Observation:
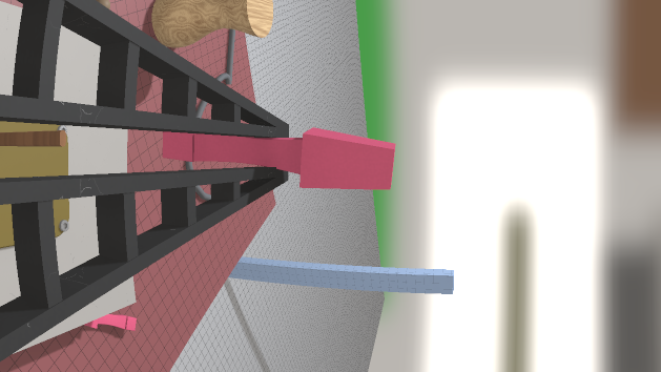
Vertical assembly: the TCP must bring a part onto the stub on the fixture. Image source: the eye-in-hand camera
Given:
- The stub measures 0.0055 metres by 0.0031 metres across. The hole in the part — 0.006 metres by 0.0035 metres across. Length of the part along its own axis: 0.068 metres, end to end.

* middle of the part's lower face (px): (168, 139)
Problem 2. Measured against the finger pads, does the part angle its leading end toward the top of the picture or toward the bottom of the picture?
up
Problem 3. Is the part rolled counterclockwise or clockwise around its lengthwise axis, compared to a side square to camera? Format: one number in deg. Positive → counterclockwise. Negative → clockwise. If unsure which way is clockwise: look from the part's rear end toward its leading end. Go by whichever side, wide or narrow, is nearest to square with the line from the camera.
12.3
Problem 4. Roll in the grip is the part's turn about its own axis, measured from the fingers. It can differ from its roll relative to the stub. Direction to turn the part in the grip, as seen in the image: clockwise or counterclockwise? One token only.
clockwise
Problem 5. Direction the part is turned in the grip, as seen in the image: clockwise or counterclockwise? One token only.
counterclockwise
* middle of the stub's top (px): (62, 138)
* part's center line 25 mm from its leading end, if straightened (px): (238, 139)
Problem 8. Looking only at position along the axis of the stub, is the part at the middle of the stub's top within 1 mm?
no
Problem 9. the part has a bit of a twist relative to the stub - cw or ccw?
ccw
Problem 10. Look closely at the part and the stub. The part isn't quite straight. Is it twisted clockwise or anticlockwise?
anticlockwise
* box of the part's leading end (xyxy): [162, 122, 174, 158]
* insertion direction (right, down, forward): [-0.99, 0.00, 0.13]
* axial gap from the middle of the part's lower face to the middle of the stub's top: 47.6 mm
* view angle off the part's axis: 60.5°
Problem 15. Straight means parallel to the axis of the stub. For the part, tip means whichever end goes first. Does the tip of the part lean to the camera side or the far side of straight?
It leans to the camera side, by 8.1°.
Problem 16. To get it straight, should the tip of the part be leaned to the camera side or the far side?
Lean it 8.1° to the far side.
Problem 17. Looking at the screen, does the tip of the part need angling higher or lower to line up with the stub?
Lower
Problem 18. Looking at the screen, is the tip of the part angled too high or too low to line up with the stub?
Too high
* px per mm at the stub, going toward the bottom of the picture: 2.9
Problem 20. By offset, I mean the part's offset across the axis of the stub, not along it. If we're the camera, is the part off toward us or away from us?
away from us
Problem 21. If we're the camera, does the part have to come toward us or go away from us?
toward us
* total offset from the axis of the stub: 3.5 mm
